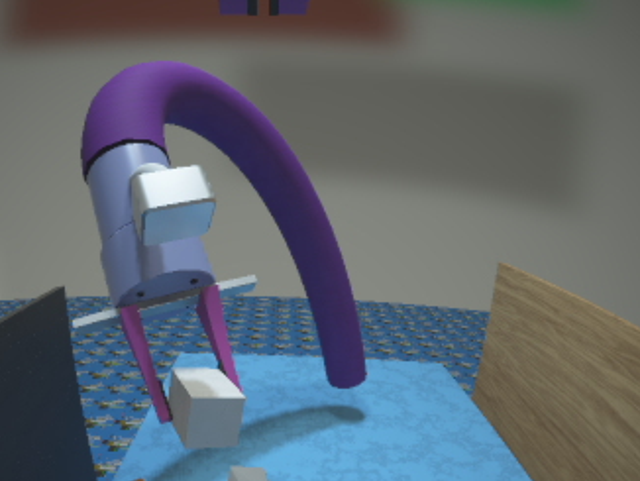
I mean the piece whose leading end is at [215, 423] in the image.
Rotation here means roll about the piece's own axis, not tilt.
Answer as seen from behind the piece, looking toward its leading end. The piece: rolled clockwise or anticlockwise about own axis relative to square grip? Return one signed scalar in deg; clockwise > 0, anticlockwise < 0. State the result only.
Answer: -18.2

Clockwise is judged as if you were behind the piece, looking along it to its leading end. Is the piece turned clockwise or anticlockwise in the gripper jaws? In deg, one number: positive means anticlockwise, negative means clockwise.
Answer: +18.2

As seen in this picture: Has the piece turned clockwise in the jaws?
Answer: yes
